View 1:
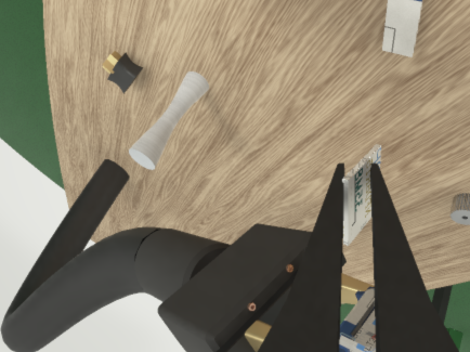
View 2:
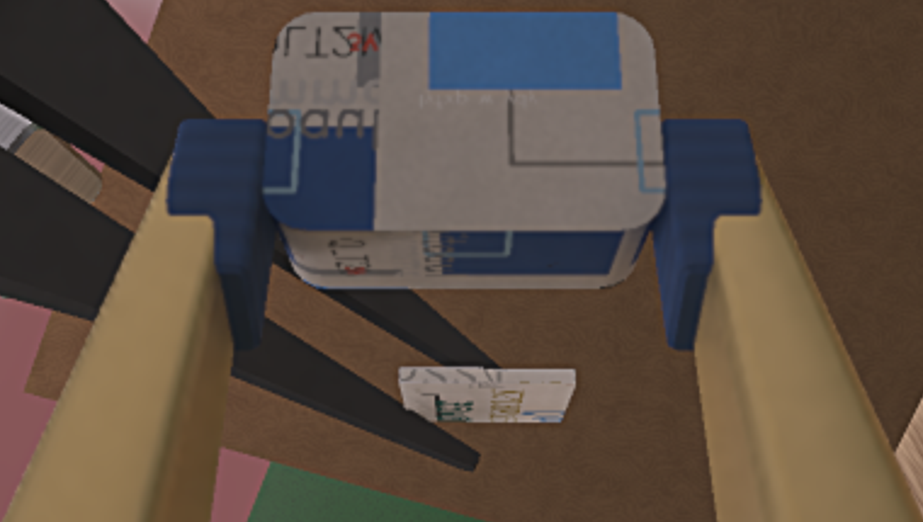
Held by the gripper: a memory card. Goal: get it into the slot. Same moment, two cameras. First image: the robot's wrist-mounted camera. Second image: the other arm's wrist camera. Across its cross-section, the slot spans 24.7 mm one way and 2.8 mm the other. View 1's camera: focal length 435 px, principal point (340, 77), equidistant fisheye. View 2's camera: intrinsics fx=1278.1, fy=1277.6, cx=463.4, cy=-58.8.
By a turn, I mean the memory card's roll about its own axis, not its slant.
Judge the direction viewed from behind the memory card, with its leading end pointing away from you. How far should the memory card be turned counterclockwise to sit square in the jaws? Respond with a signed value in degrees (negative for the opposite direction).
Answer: 29.8
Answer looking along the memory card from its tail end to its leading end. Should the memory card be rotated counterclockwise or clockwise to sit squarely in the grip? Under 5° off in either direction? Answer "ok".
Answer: counterclockwise
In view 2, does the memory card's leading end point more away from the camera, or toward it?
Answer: toward
